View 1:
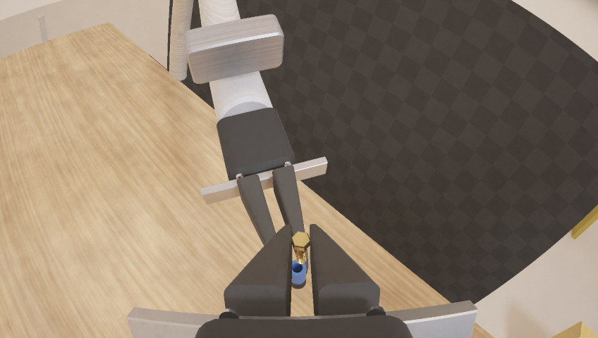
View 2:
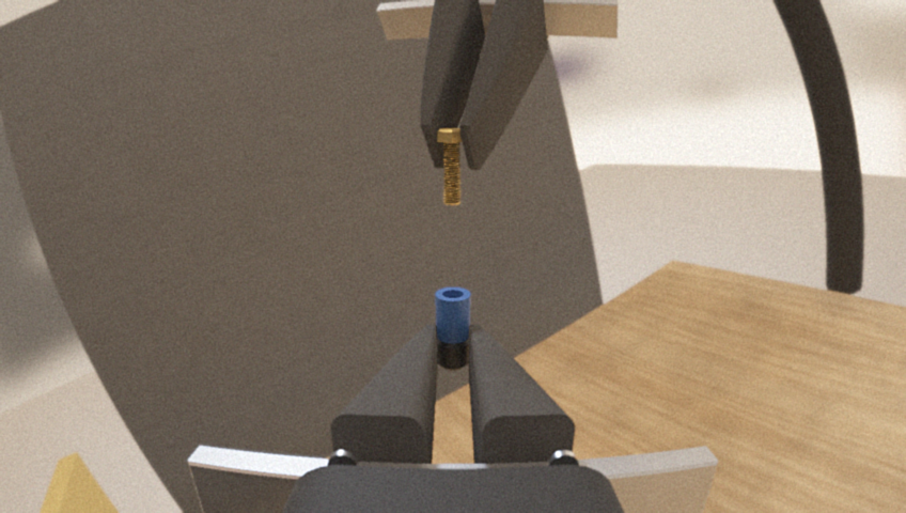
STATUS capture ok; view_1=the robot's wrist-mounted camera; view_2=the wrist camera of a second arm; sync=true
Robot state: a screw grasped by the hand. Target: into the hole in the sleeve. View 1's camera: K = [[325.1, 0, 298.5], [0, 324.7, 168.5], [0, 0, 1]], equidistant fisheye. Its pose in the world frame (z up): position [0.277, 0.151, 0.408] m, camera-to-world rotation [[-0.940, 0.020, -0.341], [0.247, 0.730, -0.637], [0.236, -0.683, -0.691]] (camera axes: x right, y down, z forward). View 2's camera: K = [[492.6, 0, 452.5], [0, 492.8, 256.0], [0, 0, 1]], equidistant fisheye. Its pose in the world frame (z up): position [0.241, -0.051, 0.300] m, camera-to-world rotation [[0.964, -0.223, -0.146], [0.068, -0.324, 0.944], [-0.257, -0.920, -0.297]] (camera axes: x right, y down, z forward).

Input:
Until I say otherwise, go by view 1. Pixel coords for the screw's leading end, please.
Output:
(301, 259)

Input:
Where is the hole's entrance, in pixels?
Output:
(297, 267)

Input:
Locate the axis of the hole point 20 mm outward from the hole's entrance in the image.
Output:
(296, 252)

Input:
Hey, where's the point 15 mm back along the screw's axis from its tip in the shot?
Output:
(301, 245)

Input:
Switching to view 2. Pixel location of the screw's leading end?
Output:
(452, 203)

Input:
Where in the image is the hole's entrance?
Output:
(452, 293)

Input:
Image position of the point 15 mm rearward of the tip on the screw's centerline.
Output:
(452, 150)

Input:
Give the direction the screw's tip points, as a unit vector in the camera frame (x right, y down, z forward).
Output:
[0.00, 0.95, 0.32]

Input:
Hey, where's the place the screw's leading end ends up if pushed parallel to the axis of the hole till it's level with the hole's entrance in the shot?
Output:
(452, 284)

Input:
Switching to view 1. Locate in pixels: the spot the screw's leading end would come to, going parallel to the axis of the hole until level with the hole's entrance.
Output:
(301, 278)

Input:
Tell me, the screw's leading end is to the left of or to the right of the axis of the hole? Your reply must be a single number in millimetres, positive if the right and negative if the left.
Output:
2.2

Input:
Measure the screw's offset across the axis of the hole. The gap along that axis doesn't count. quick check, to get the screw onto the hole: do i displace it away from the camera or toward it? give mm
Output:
away from the camera, 6.6 mm

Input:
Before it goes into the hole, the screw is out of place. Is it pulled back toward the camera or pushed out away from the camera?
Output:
Pulled back

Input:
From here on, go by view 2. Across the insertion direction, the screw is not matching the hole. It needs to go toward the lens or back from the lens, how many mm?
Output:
Toward the lens, 7.0 mm.

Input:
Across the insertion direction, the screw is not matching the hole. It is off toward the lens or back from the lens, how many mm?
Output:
Back from the lens, 7.0 mm.
